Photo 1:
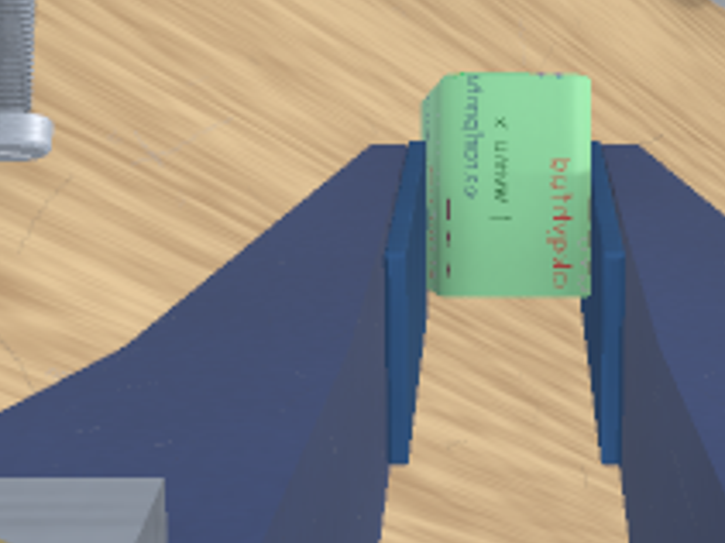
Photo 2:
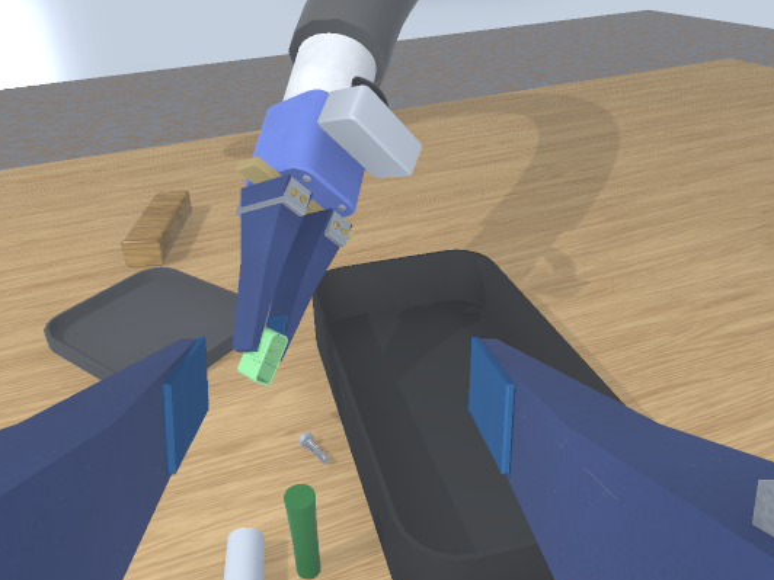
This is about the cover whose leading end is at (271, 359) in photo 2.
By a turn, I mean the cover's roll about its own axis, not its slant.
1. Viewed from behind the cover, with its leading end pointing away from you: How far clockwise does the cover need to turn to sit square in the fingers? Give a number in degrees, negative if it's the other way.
-7
